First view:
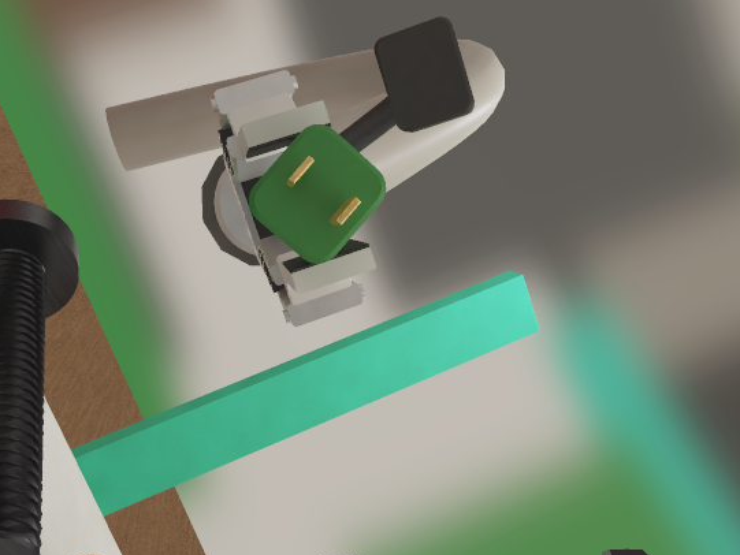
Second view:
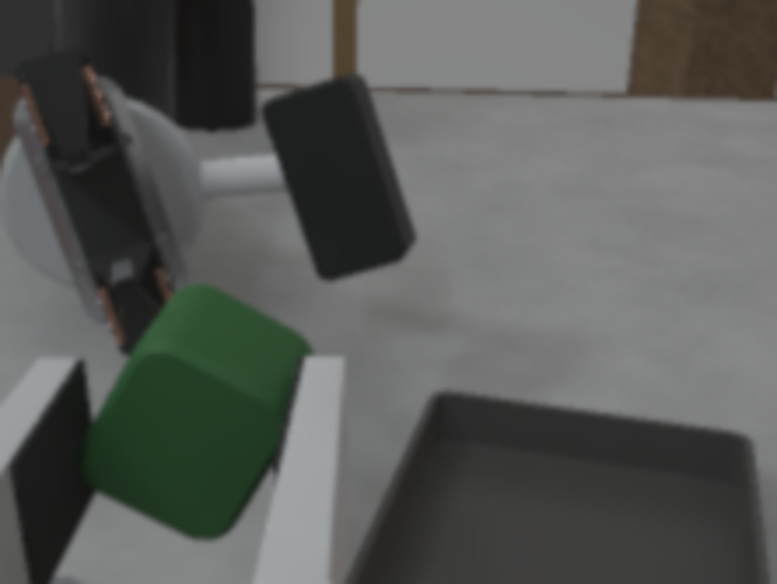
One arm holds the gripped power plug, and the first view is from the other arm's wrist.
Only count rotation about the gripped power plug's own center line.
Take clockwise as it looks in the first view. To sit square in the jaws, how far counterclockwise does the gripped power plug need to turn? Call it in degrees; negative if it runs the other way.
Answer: -31
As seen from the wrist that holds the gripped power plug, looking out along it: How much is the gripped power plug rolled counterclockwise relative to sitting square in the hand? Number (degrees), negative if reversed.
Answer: -31
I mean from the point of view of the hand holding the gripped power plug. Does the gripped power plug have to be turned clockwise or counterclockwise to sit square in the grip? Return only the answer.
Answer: Counterclockwise
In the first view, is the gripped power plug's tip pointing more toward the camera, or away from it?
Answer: Toward
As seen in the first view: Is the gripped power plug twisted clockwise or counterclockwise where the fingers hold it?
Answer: Counterclockwise
